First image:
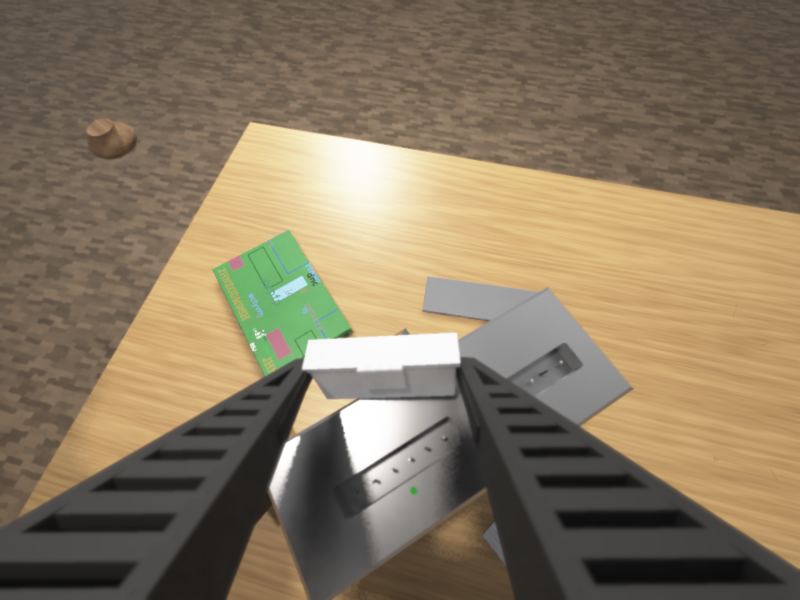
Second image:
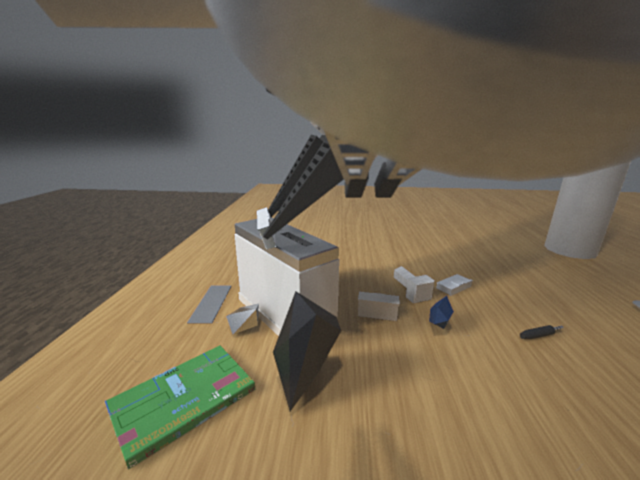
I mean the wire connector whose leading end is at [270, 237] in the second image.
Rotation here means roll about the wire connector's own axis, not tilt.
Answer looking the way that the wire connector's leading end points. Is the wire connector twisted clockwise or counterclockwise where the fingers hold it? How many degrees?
clockwise, 0.9 deg
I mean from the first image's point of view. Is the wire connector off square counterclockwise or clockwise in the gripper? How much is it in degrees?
clockwise, 0.9 deg
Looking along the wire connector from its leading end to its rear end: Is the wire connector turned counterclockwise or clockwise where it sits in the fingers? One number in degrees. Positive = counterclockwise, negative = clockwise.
+0.9
